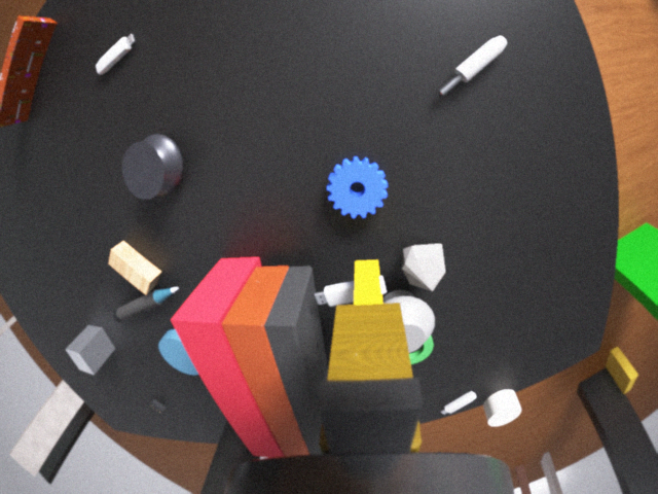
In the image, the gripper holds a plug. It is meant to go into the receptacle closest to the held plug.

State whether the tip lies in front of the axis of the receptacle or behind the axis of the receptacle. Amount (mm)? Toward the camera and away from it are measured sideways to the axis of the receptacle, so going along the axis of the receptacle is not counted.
Unclear from this view: somewhere between 9.0 mm in front and 5.0 mm behind. A closer look or another angle would help.
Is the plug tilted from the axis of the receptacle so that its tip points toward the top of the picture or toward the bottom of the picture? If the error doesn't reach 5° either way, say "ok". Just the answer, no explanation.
down
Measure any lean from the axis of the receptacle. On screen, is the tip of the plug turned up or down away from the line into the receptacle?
down
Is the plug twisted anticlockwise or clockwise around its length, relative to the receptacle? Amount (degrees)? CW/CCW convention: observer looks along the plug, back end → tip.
Unclear from this view: probably between 24° clockwise and 12° anticlockwise. A closer look or another angle would help.
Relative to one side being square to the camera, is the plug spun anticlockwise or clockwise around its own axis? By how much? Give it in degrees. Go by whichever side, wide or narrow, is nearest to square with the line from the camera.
Hard to tell from this view: somewhere between 4° anticlockwise and 39° anticlockwise. A closer look or another angle would help.
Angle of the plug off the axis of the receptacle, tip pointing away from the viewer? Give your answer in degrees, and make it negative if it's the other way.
+7
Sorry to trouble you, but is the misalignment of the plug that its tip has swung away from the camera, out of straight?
Yes
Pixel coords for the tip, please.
(316,299)
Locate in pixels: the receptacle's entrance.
(311,312)
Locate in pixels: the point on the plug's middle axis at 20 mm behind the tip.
(348,292)
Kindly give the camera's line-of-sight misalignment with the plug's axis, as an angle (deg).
73
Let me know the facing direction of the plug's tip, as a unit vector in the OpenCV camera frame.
[-0.95, 0.24, 0.21]
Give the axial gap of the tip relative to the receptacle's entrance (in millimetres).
4.2
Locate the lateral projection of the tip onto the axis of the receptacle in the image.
(317,312)
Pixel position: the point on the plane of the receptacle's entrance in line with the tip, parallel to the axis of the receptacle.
(309,299)
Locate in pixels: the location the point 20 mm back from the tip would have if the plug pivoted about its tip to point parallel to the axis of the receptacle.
(349,298)
